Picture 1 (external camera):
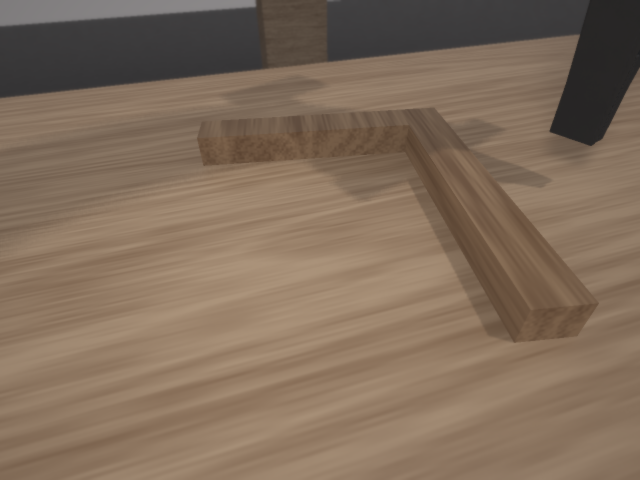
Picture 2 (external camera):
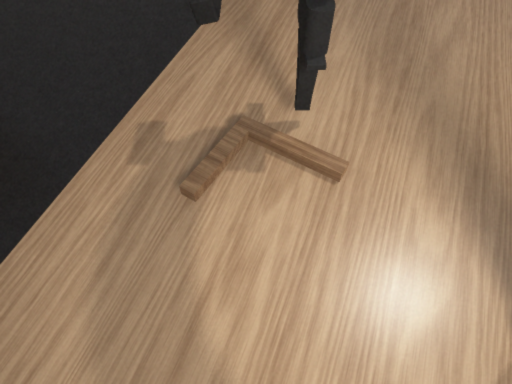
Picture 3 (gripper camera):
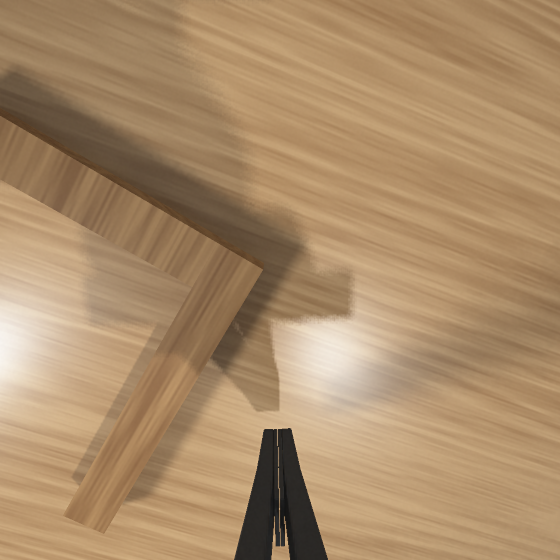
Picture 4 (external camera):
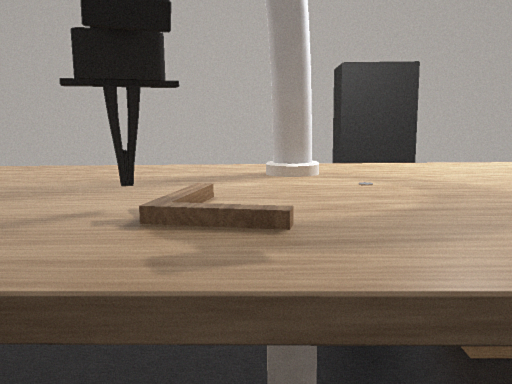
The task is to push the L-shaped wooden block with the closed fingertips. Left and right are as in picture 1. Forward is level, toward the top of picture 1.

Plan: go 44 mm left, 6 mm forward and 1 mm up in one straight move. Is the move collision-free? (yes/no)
yes
